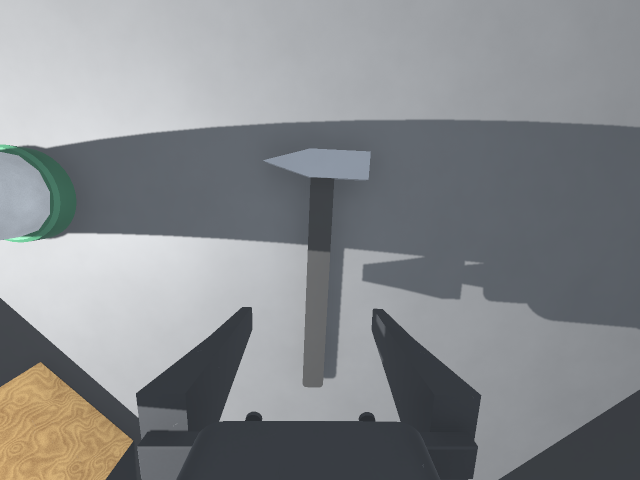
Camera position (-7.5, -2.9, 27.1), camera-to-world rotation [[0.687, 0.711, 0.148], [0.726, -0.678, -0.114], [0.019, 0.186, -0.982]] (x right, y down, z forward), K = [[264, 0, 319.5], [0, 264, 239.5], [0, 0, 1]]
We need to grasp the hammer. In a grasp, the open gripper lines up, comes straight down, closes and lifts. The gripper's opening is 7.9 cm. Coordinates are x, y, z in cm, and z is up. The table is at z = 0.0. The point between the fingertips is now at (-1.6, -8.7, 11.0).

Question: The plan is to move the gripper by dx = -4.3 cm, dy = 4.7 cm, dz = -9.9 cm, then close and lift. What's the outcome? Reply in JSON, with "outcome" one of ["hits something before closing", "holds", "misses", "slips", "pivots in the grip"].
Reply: {"outcome": "holds"}

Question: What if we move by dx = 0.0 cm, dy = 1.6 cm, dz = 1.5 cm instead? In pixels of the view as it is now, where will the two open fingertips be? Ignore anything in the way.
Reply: (265, 311) and (397, 313)

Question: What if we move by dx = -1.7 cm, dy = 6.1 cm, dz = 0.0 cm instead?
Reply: (300, 235) and (426, 238)

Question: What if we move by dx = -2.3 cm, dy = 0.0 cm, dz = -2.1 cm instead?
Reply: (235, 282) and (345, 284)

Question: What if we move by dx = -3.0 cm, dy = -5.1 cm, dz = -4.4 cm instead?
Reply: (195, 307) and (291, 308)

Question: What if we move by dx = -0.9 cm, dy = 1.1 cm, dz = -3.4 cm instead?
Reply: (263, 279) and (365, 281)

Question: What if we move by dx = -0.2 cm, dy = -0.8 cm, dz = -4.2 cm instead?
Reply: (255, 297) and (351, 299)

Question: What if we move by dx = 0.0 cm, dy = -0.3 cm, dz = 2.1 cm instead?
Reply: (240, 338) and (375, 339)

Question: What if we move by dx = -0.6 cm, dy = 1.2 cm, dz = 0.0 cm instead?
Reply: (258, 299) and (379, 301)
